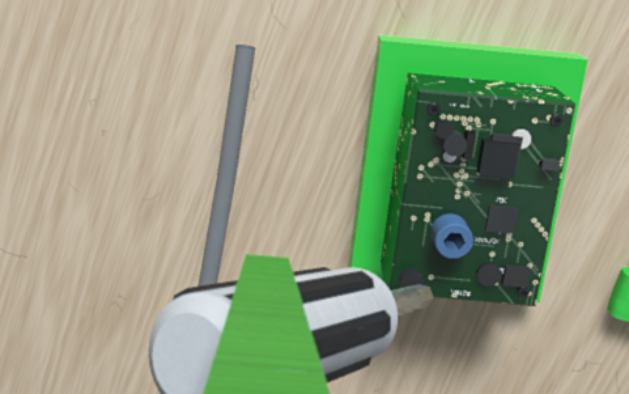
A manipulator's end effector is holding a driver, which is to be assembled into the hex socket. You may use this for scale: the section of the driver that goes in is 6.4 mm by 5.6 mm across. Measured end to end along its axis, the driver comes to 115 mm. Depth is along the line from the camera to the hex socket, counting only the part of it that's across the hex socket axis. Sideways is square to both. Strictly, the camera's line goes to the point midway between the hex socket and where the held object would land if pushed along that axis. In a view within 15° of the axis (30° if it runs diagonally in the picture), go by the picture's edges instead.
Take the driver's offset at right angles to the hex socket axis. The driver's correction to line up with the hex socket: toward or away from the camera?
Away

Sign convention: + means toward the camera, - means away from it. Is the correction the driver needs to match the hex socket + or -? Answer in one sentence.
The correction is -.

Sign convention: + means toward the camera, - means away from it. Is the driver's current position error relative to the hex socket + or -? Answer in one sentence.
The error is +.

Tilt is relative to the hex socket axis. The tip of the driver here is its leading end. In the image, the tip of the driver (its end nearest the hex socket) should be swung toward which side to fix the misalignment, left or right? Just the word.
left

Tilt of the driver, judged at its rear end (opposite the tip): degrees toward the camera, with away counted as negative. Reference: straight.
30°

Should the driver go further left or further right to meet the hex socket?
right

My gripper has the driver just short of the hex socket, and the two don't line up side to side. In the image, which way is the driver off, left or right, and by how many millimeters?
Left, 14 mm
